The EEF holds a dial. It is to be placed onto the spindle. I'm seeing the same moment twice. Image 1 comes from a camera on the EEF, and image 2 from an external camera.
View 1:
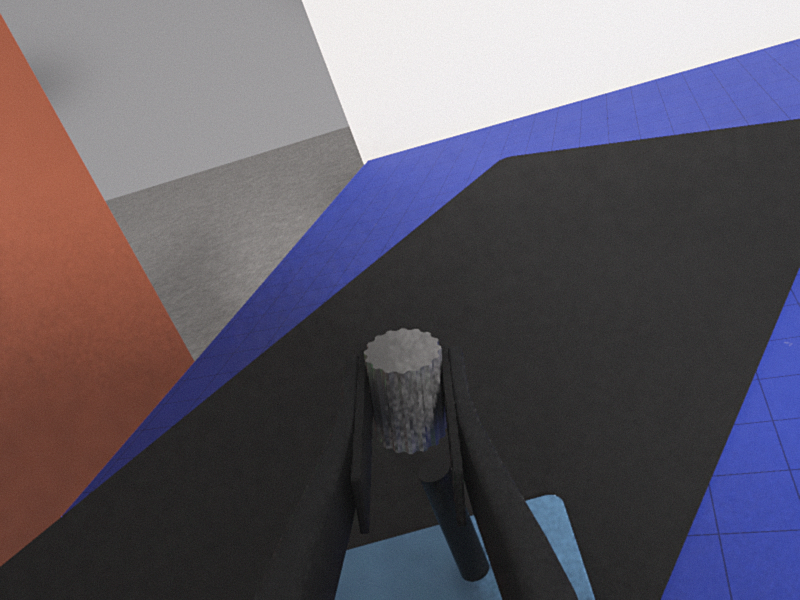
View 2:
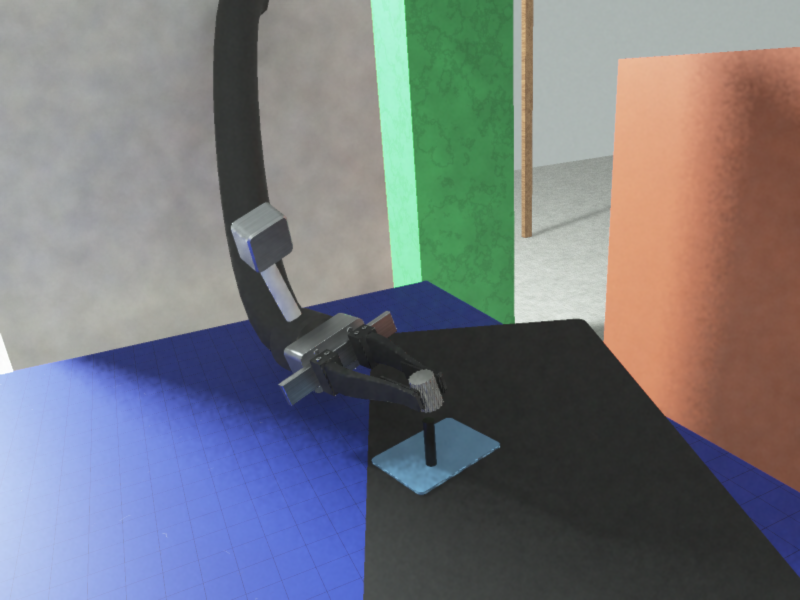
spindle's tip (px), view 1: [433, 470]
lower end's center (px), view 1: [411, 428]
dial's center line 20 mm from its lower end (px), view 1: [403, 361]
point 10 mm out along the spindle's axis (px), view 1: [420, 438]
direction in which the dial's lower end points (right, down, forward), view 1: [0.09, 0.85, 0.51]
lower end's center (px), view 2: [431, 404]
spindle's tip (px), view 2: [428, 420]
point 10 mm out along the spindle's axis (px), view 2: [427, 407]
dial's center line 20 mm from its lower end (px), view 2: [422, 380]
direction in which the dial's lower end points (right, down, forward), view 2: [0.31, 0.85, 0.42]
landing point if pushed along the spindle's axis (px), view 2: [432, 420]
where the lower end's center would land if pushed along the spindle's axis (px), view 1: [427, 466]
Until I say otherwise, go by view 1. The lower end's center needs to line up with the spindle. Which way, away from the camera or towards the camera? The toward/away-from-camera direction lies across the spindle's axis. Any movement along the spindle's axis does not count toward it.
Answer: towards
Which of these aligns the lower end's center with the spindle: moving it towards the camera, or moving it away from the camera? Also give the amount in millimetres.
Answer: towards, 2.2 mm
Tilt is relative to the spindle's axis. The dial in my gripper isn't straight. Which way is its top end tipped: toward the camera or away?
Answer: Toward the camera.
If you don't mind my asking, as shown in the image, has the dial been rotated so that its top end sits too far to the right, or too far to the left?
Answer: Its top end sits 12° too far to the right.
